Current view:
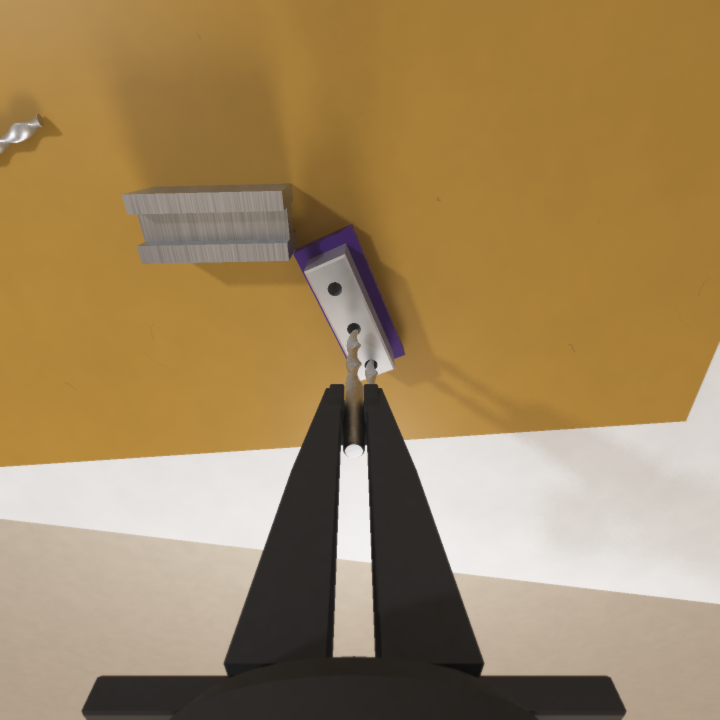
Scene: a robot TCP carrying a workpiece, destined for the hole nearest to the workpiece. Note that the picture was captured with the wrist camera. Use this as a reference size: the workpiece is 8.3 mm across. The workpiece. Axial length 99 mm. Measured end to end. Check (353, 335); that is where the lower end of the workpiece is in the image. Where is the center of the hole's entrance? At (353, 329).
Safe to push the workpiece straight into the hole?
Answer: Yes. It's lined up and straight, so push it straight in.
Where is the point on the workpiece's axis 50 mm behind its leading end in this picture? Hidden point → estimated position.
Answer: (353, 380)
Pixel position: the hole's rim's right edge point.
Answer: (360, 329)
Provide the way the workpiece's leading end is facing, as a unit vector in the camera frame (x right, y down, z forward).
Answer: [0.00, -0.50, 0.87]
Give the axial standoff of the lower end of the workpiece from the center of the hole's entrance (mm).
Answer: 8.1 mm
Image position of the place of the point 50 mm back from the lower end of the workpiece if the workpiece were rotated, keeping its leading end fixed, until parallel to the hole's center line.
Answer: (353, 380)
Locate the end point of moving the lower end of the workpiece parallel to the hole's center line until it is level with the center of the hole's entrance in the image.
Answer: (353, 329)
